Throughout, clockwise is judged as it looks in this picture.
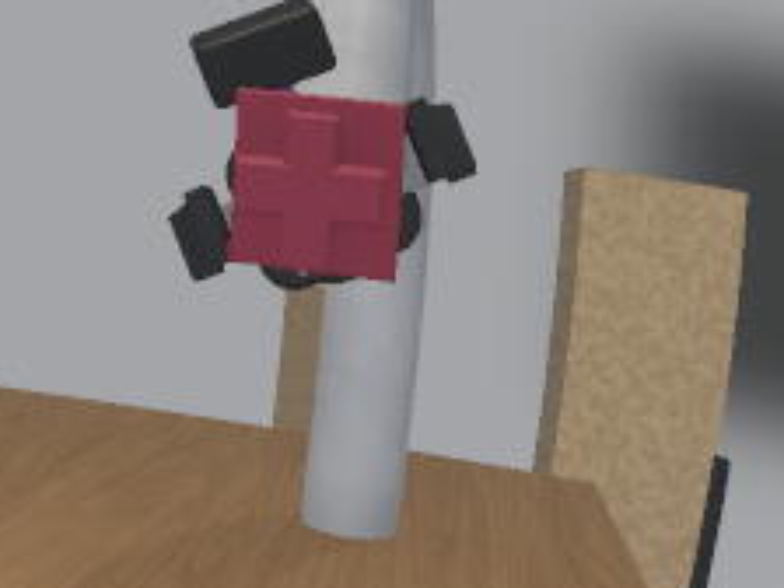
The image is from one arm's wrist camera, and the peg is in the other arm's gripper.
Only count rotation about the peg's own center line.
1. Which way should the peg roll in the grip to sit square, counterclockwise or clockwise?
Counterclockwise

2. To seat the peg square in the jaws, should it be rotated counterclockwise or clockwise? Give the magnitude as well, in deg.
Counterclockwise, 26°
